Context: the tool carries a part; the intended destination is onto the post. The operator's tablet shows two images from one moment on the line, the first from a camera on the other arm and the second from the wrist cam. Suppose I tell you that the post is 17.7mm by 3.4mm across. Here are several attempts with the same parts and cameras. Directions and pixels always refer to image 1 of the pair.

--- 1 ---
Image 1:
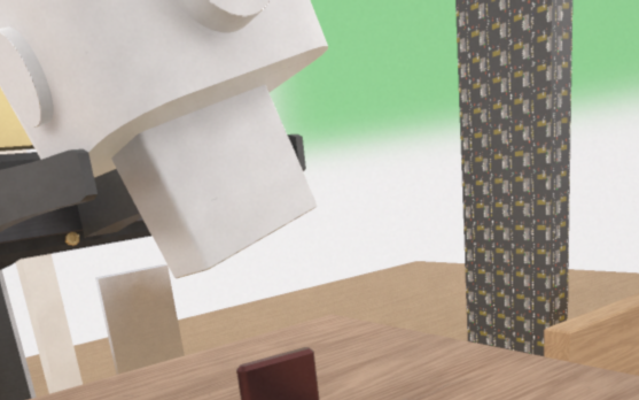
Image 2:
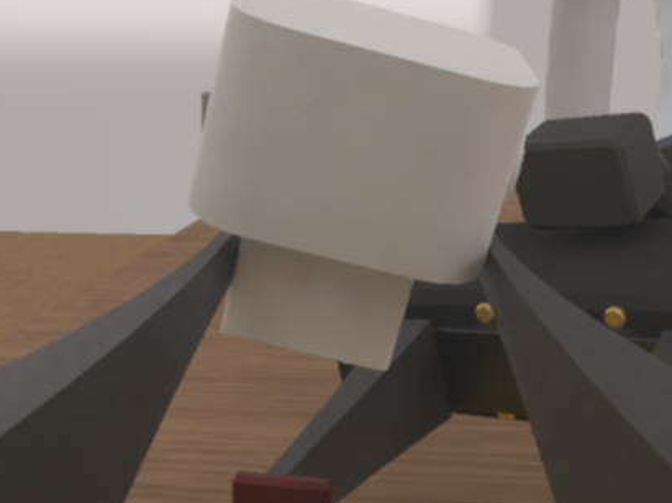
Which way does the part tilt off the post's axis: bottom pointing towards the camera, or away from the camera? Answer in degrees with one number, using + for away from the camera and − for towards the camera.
1
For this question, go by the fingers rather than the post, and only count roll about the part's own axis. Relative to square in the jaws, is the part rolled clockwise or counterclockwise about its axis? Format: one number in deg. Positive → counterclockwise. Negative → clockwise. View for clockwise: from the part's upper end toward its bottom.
-1
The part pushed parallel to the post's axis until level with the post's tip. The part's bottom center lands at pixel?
[265, 364]

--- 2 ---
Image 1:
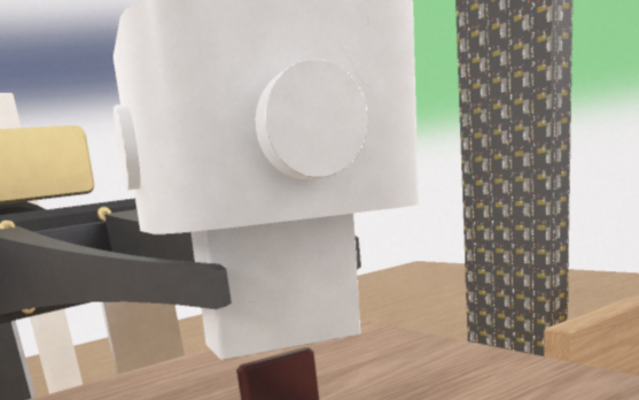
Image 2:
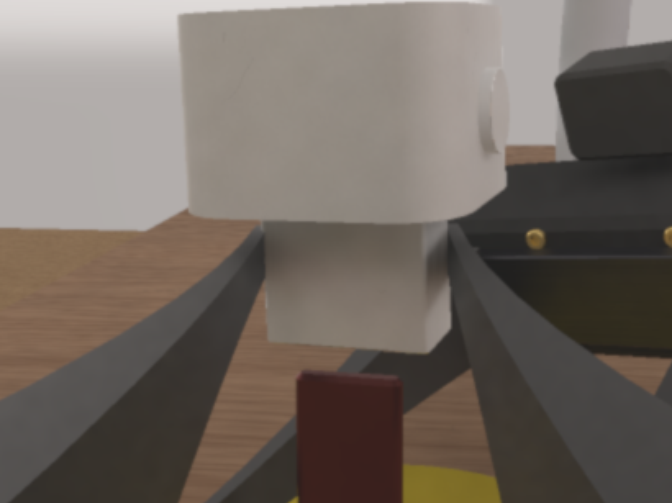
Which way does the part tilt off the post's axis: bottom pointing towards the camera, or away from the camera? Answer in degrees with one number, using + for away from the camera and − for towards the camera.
-1
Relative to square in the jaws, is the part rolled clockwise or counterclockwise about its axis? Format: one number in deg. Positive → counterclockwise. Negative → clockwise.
-20
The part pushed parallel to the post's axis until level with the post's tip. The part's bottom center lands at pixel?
[285, 362]

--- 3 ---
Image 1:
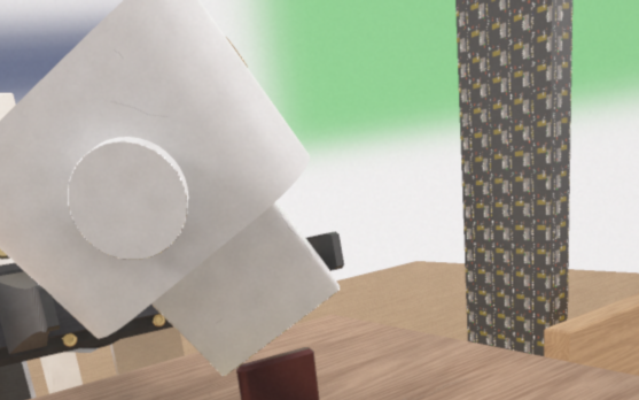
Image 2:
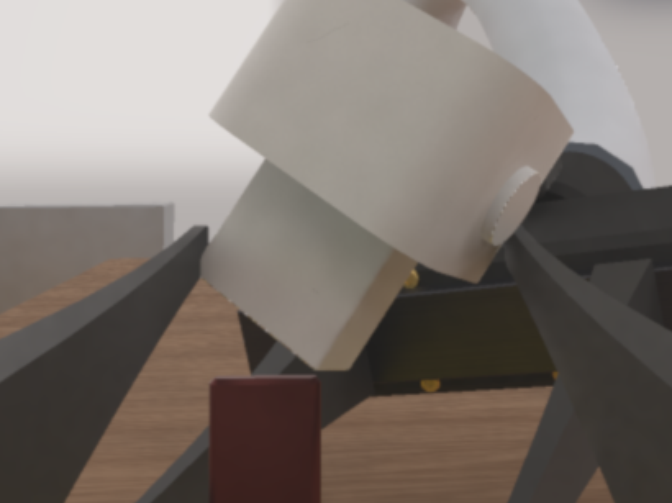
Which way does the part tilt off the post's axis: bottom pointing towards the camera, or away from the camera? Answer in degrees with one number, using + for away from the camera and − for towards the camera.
13
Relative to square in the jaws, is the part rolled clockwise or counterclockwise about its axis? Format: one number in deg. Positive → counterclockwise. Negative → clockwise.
-25
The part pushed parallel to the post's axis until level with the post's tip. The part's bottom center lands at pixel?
[281, 360]
